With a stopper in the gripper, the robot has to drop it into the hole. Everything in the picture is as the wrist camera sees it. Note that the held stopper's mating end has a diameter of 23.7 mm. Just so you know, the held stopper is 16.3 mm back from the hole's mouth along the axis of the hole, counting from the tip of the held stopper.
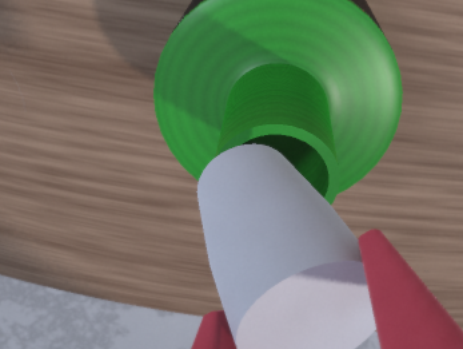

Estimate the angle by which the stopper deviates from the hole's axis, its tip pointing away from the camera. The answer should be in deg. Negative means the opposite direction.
-3
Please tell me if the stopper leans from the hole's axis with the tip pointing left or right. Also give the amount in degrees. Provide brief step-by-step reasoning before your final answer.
Tip at (245, 185)
30 mm back along its center line: (300, 291)
If it were straight, that would be at (234, 289)
The difference has a component of 66.5 px right
At about 6.5 px/mm, that's 66.5 / 6.5 = 10.2 mm
Its tail end leans asin(10.2 / 30) = 20° that way, so its tip points left
=> 20° left
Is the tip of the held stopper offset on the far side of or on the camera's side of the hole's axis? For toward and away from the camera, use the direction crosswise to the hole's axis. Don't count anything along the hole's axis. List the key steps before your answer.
Tip at (245, 185), hole at (275, 180)
Gap along the axis ≈ 16.3 mm
Pushed straight in, it lands at (249, 145)
Its miss has a component of 33.0 px towards the camera
Scale that way ≈ 3.78 px/mm
Offset = 33.0 / 3.78 = 8.7 mm
=> Camera's side
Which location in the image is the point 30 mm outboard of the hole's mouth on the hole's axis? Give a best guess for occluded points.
(274, 266)
